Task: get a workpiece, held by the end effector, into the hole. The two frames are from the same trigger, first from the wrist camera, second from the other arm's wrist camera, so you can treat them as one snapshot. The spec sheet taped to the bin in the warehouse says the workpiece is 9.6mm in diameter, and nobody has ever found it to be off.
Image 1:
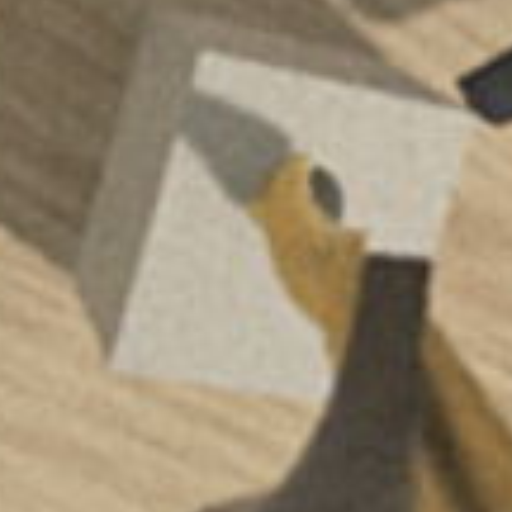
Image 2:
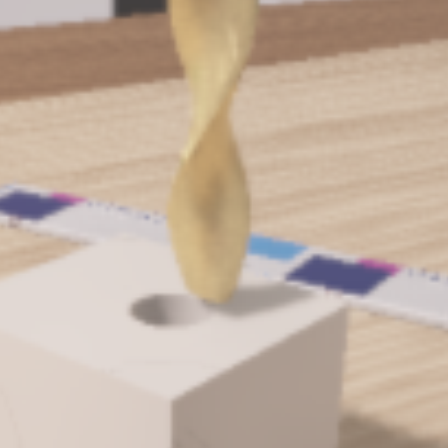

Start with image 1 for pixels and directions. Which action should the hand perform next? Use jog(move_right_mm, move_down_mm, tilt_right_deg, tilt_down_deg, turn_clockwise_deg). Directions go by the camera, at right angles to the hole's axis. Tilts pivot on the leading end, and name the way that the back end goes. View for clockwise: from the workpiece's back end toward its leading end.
jog(3.1, 3.3, 3, -2, 0)
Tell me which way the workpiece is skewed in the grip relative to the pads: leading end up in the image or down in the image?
down
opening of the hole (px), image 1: (302, 207)
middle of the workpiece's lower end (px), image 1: (279, 186)
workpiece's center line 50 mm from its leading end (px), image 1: (414, 398)
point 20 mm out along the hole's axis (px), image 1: (359, 268)
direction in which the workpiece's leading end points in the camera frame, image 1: [-0.31, -0.19, 0.93]
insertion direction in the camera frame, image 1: [-0.36, -0.16, 0.92]
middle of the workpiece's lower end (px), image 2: (207, 289)
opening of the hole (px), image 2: (170, 310)
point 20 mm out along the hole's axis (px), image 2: (174, 140)
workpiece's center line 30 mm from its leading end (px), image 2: (213, 21)
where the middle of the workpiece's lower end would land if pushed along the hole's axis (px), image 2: (206, 305)
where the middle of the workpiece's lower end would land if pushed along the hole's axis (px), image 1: (274, 181)
